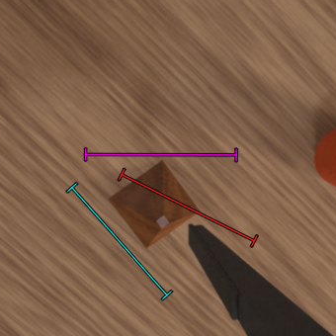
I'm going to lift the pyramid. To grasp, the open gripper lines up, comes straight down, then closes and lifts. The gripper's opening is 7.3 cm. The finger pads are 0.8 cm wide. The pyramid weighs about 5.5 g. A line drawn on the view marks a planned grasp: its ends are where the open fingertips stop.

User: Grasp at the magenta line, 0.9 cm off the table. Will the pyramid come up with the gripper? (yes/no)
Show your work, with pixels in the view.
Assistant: Open fingertips: [85, 154] and [236, 155]
Way in: clear.
Between the pads: nothing. They close 1.2 cm to the side of it.
Answer: no
